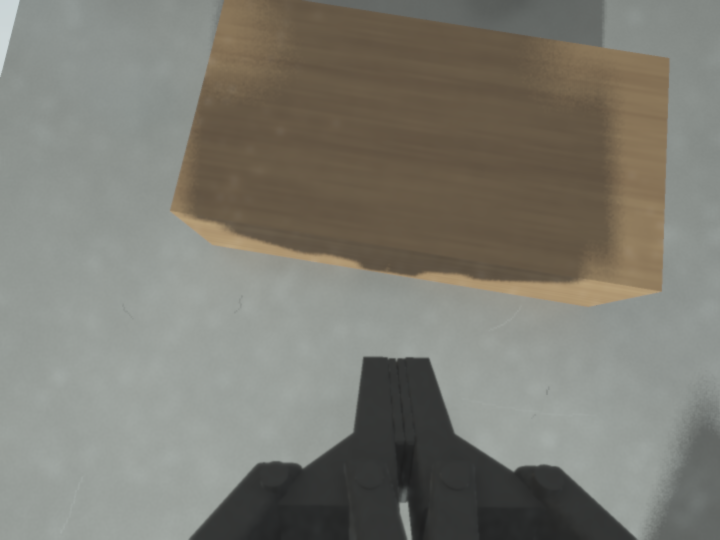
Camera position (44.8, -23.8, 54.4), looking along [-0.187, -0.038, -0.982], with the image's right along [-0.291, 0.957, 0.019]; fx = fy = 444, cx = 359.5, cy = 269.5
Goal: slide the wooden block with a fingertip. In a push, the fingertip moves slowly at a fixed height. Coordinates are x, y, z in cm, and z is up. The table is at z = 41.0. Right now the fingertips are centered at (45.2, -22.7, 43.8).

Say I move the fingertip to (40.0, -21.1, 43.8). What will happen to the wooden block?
It slides, and turns counterclockwise by about 20° (seen from above).
